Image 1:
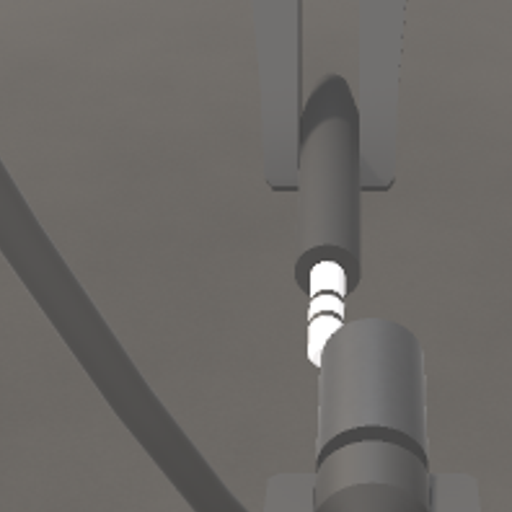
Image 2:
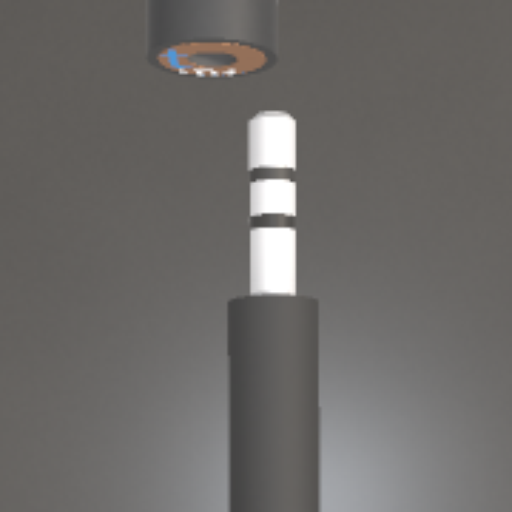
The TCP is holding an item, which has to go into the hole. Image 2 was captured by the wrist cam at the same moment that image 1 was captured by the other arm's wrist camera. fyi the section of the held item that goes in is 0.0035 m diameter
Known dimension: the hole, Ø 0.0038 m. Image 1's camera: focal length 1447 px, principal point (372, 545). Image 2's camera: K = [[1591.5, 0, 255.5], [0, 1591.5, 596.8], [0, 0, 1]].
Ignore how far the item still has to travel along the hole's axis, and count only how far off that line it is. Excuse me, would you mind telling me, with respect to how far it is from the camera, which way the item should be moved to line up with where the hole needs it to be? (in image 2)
Nearer the camera

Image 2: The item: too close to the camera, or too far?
Too far

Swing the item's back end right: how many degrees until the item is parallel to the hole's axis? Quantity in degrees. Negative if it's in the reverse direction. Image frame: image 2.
-0.6

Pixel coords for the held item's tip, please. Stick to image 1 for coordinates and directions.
(326, 357)

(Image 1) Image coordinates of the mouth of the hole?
(372, 360)

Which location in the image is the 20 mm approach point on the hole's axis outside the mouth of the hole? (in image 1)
(372, 240)

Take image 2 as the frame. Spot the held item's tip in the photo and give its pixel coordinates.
(272, 115)

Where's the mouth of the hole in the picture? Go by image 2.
(212, 59)

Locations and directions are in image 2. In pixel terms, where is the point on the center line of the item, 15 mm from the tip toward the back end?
(273, 315)

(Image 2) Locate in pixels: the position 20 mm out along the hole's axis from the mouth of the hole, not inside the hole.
(211, 330)

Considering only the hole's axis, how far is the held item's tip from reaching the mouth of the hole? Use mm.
4 mm

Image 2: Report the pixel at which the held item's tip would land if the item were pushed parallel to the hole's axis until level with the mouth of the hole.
(272, 68)

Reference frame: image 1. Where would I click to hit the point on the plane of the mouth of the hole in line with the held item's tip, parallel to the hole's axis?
(325, 380)

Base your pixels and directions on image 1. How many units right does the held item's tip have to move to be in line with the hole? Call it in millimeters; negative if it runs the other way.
4

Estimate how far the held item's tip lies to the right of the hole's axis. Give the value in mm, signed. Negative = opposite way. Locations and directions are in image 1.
-4
